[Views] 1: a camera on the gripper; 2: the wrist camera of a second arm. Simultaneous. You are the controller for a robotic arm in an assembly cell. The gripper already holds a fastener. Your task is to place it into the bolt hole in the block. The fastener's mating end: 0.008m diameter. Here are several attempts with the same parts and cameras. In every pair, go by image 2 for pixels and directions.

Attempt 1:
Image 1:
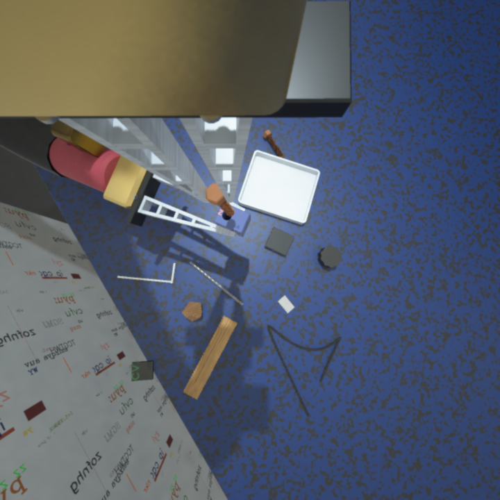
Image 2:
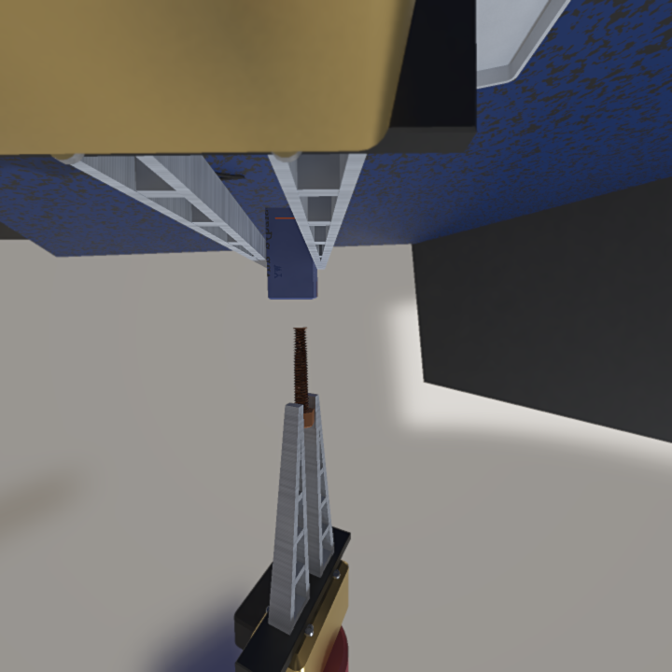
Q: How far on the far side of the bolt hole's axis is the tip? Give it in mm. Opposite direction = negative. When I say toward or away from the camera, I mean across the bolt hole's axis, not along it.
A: 4
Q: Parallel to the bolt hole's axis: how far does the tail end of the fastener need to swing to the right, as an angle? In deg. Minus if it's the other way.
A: 0
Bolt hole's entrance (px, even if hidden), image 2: (293, 299)
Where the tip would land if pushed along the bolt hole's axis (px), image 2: (299, 298)
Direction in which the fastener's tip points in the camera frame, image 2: [-0.01, -1.00, -0.02]
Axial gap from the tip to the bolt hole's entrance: 15 mm

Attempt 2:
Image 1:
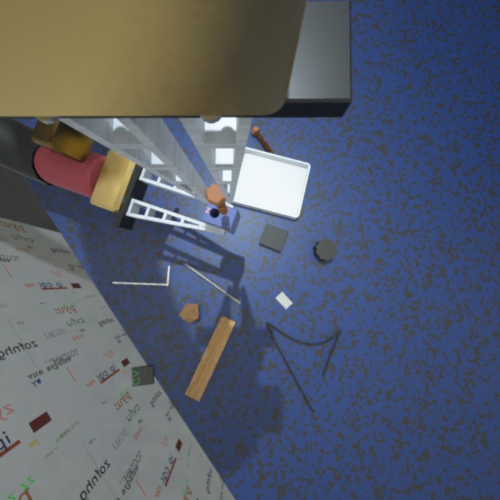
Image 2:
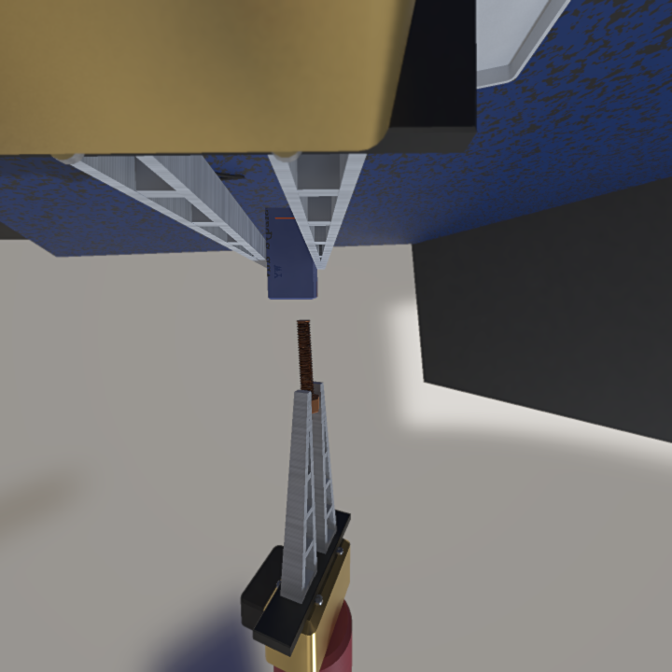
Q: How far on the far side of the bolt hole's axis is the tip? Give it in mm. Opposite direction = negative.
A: 9
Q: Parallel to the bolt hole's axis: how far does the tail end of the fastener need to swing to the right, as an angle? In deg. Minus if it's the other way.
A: -2
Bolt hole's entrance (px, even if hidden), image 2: (293, 299)
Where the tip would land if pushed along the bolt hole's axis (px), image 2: (302, 298)
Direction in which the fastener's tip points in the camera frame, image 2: [-0.04, -0.99, -0.16]
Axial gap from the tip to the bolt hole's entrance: 12 mm

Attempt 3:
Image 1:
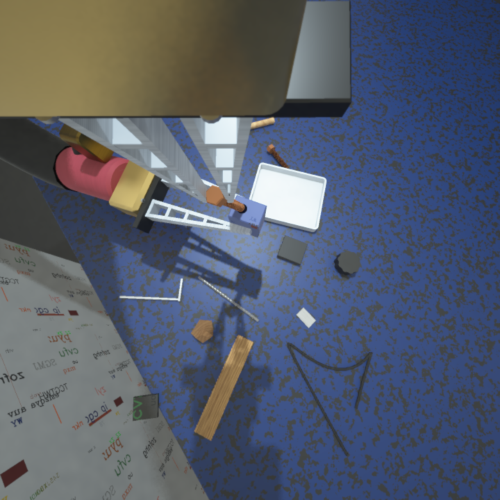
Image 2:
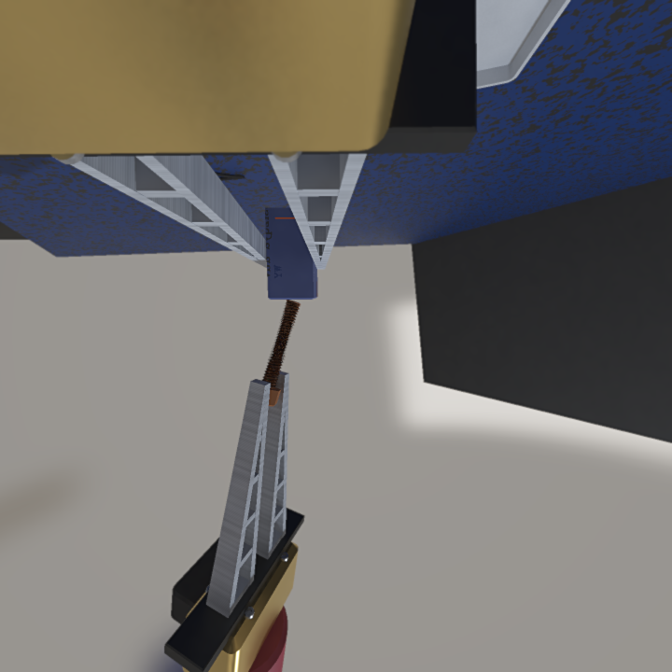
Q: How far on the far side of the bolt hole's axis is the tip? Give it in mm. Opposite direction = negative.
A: -1
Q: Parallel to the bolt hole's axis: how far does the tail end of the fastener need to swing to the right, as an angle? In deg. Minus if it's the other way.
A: 18
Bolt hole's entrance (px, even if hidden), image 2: (293, 299)
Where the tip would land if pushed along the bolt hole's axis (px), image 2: (293, 299)
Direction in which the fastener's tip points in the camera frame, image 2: [0.28, -0.96, 0.07]
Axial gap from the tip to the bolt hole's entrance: 1 mm
